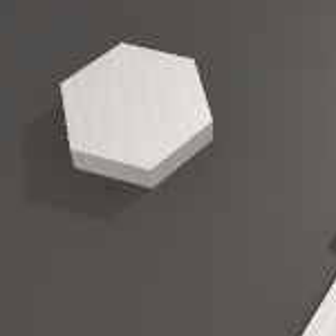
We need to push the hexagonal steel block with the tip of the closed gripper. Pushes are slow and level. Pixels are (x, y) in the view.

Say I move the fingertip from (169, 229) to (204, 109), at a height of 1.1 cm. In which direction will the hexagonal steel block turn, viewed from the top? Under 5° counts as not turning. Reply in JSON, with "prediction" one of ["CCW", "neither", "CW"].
{"prediction": "CCW"}
